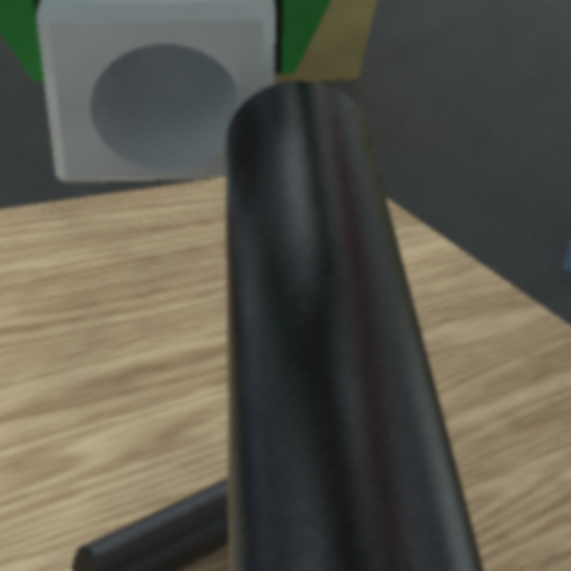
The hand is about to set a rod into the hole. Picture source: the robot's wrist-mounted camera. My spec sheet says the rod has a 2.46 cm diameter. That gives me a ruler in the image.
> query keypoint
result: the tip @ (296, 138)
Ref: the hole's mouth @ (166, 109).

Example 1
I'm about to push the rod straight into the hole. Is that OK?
No. Swing the rod's rear end 5° away from the camera, pivoting on its tip. Shift the rod 22.1 mm left and 5.6 mm towards the camera. Then slide it straight in.
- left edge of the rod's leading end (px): (236, 141)
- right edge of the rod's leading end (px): (356, 136)
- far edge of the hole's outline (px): (171, 169)
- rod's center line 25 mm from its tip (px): (307, 222)
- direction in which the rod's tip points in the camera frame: [-0.02, -0.45, 0.89]
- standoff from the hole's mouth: 2.8 mm
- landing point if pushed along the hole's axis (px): (295, 129)
